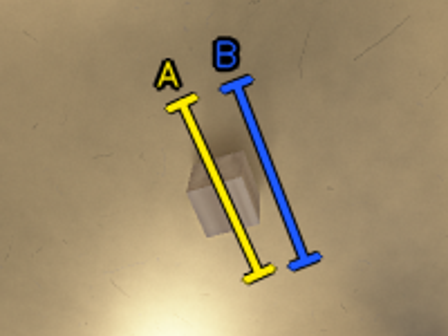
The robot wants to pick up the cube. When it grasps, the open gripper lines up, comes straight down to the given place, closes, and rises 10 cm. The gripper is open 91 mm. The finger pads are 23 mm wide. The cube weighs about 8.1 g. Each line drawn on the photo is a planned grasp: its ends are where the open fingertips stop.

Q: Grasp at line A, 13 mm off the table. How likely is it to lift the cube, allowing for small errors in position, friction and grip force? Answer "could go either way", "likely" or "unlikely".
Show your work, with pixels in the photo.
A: Open fingertips: (181, 103) and (259, 274)
Way in: clear.
The fingers overlap it by 10 mm from their tips.
Width at the pads: 23 mm
Once gripped, the pads press on it head-on.
Weight: about 8.1 g
Center of mass: (225, 193), 2 mm horizontally from the middle of where it's gripped
The pads can hold that.
Answer: likely
